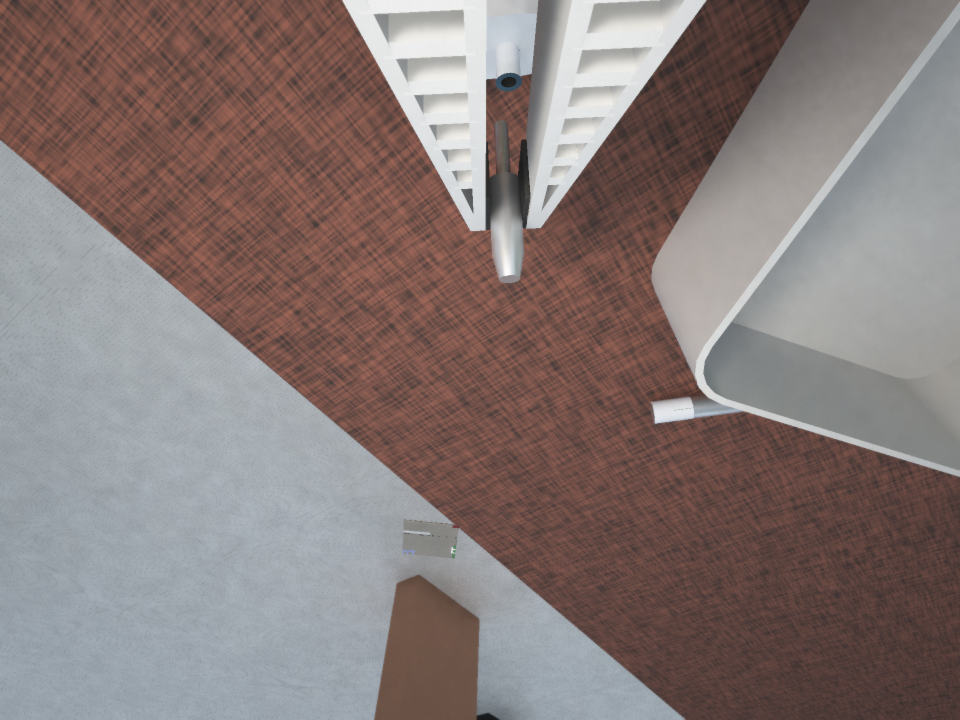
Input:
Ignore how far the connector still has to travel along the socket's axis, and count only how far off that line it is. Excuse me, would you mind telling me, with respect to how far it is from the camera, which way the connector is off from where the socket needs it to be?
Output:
Too far from the camera

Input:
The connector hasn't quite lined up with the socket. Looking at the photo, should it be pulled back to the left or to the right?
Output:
It should be pulled back to the right.

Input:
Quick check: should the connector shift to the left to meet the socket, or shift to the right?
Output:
It should shift to the right.

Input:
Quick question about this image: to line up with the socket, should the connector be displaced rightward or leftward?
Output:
It should be displaced rightward.

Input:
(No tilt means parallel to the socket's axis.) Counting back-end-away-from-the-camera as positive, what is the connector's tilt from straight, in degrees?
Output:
-3 degrees

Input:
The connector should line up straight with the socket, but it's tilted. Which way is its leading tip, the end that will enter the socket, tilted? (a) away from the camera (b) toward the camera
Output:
a

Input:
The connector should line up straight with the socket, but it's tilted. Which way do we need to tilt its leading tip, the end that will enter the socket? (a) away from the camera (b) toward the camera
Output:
b
